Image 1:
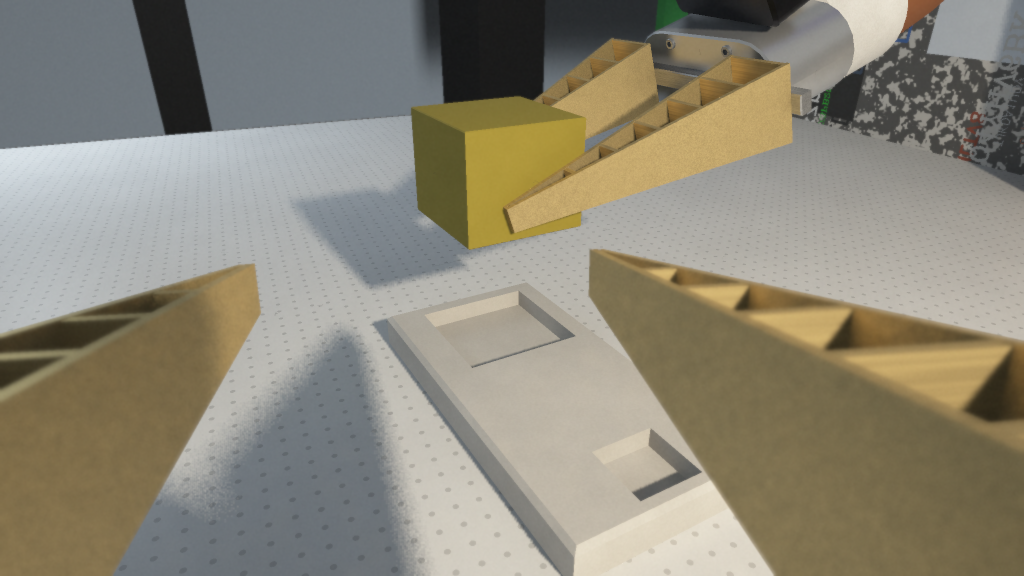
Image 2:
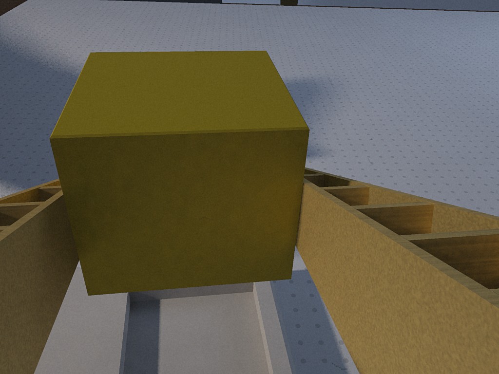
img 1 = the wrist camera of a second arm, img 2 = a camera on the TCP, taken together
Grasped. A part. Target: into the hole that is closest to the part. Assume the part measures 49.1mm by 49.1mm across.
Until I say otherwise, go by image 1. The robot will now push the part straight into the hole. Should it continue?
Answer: Yes. It's lined up and straight, so push it straight in.
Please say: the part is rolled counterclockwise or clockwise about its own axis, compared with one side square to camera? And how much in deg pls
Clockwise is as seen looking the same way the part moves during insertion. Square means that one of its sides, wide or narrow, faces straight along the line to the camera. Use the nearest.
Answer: Counterclockwise, 28°
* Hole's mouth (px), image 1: [497, 325]
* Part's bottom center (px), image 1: [496, 218]
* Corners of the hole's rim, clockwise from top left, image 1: [424, 314], [518, 290], [576, 336], [472, 368]
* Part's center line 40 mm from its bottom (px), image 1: [495, 118]
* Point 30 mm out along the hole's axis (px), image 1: [497, 263]
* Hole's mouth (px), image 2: [194, 335]
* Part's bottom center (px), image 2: [189, 224]
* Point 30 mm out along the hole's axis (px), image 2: [191, 274]
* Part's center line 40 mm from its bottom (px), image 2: [182, 94]
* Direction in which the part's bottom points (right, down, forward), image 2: [-0.03, 0.83, 0.56]
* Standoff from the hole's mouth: 50.2 mm
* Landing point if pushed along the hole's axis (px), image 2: [195, 335]
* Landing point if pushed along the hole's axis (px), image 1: [498, 324]
